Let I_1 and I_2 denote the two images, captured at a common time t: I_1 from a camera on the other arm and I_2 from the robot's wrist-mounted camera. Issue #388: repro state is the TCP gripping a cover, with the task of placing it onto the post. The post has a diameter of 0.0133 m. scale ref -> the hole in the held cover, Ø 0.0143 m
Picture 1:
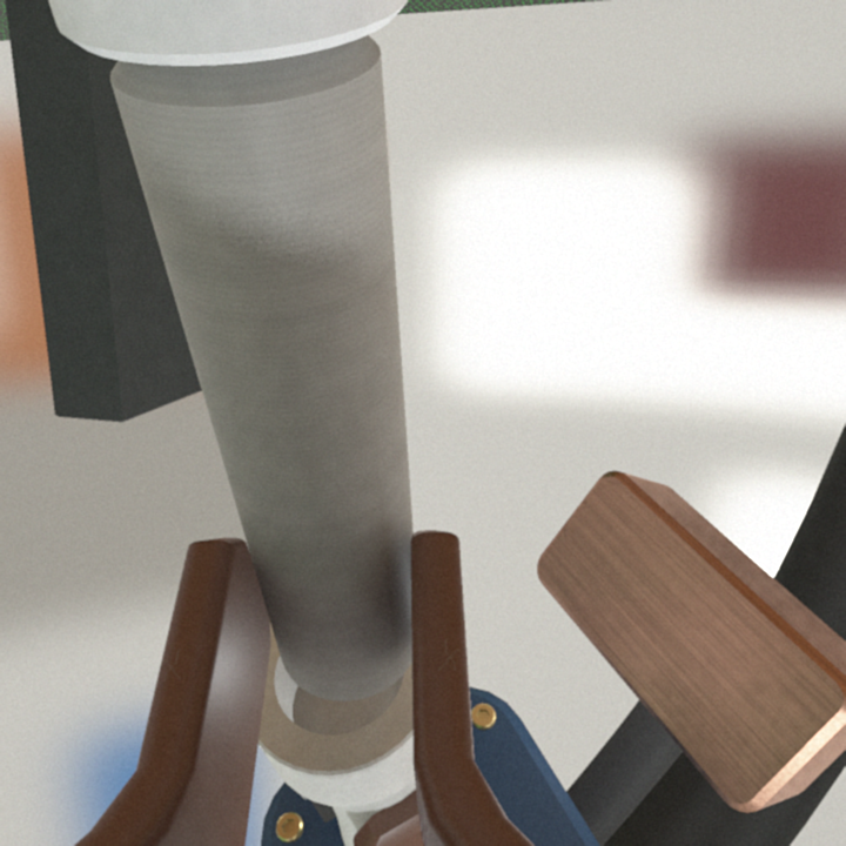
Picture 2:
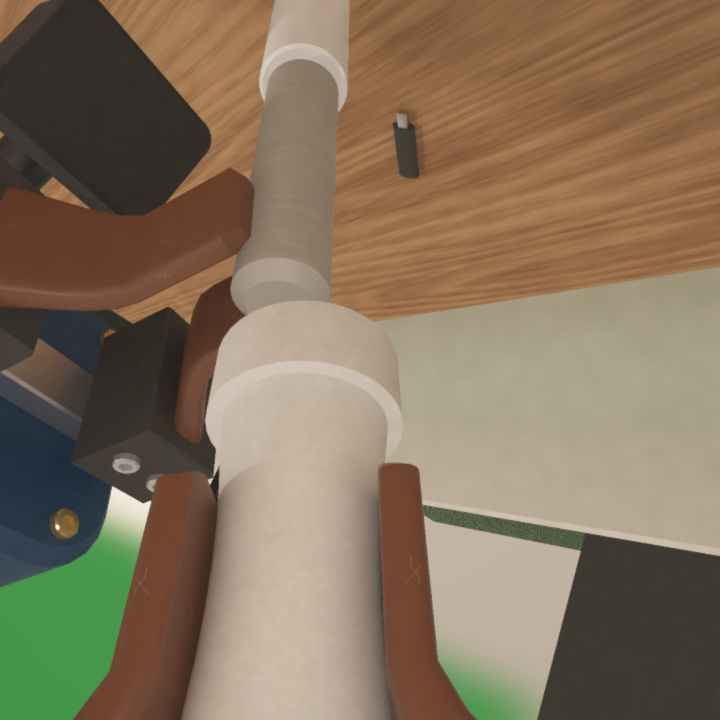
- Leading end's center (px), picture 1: (339,668)
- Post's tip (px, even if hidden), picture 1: (351,646)
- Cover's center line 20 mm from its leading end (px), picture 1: (370,741)
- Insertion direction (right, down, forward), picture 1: [-0.03, -0.75, -0.66]
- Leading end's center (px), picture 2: (308,367)
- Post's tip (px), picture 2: (279,305)
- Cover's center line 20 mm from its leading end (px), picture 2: (300,511)
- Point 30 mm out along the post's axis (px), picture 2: (256,519)
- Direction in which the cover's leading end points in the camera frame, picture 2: [-0.02, -0.70, 0.71]
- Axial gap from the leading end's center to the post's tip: 10 mm
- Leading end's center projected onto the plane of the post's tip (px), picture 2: (312,308)
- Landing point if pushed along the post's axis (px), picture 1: (328,615)
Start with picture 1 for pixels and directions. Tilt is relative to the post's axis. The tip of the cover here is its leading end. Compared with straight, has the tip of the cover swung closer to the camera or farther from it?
closer
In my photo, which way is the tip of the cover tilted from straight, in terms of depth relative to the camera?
Toward the camera
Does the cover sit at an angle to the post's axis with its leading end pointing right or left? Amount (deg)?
6° left
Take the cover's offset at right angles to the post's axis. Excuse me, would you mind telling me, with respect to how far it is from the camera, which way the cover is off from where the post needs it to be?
Too far from the camera
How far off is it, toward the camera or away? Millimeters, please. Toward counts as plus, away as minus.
-4 mm
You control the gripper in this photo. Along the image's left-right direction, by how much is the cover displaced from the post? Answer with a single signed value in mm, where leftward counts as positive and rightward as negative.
+2 mm
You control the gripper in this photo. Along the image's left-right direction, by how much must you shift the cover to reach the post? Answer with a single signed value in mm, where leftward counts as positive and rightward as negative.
-2 mm
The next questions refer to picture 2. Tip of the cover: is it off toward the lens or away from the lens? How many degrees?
Away from the lens, 6°
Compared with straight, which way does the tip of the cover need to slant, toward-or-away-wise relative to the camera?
Toward the camera
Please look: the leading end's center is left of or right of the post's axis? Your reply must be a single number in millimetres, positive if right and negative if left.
+4
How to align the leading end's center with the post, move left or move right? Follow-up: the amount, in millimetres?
4 mm left
